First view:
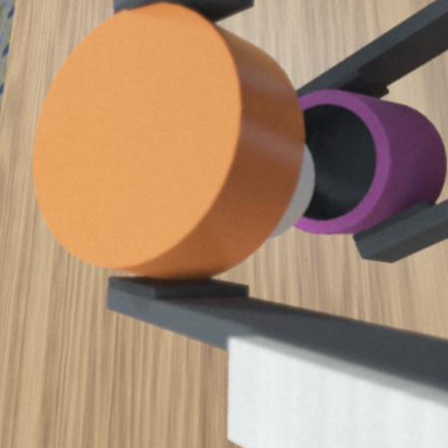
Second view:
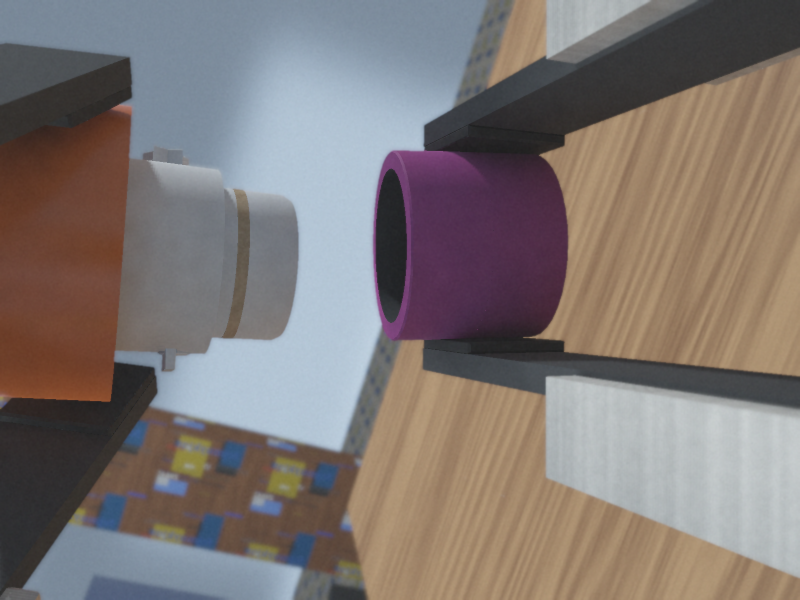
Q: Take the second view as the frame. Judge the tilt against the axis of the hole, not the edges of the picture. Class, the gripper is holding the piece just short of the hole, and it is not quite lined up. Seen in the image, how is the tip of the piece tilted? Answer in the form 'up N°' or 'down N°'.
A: down 5°
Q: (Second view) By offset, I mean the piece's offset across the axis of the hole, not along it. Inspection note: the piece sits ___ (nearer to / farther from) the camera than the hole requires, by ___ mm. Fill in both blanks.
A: Farther from, 5.8 mm
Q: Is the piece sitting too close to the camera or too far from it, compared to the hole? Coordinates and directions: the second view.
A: Too far
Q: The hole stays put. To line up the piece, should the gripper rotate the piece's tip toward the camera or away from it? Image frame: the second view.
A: Rotate the tip 9° toward the camera.
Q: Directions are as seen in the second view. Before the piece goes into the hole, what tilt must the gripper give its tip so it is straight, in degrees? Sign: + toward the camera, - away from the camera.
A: +9°
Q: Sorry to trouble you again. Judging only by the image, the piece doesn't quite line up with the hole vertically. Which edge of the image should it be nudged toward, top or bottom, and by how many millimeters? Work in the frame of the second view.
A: Top, 4.7 mm
